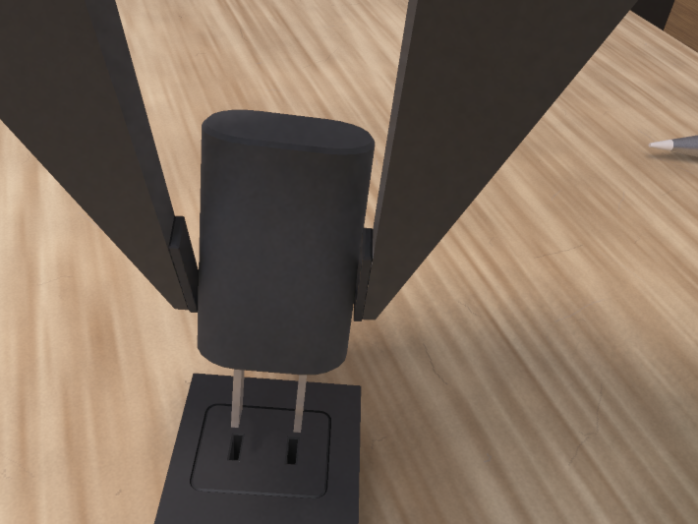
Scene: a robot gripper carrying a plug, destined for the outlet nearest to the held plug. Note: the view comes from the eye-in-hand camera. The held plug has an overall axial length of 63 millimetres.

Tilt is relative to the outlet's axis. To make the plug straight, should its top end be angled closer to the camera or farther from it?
It should be angled closer to the camera.
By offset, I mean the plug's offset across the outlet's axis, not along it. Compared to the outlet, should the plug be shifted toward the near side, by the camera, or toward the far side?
Toward the far side, 4 mm.
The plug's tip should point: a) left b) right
b
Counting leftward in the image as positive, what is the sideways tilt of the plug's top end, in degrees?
-2°
